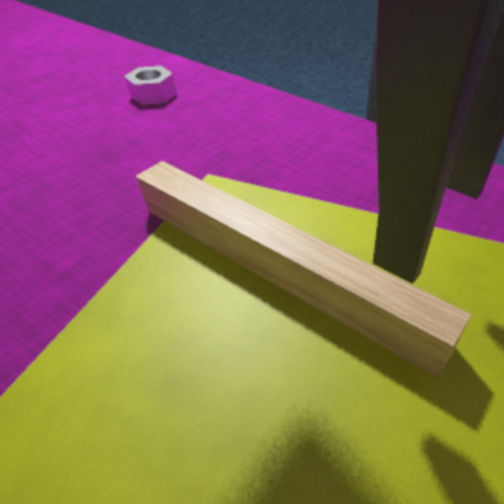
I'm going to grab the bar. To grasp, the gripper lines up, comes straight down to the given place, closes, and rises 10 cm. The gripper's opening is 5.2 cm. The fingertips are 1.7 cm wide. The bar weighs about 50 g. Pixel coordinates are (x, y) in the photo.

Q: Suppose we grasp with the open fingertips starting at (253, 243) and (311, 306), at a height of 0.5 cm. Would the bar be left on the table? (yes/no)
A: yes
